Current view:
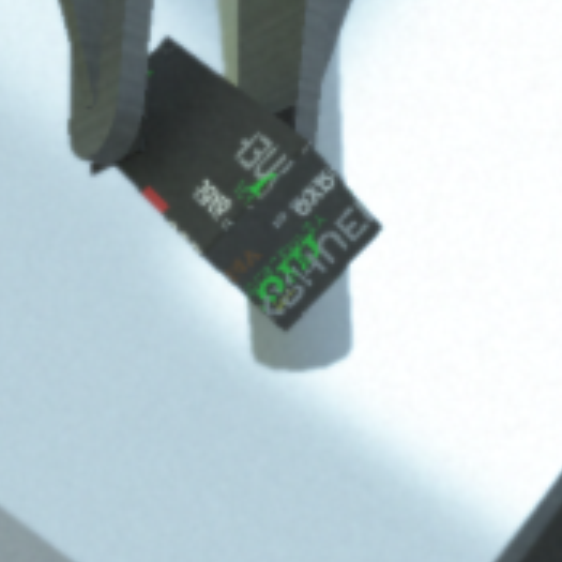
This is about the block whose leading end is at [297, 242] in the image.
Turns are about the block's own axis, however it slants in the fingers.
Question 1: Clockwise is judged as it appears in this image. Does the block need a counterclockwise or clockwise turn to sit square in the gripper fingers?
counterclockwise

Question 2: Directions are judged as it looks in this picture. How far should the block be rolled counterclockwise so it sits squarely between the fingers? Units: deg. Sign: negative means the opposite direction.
25
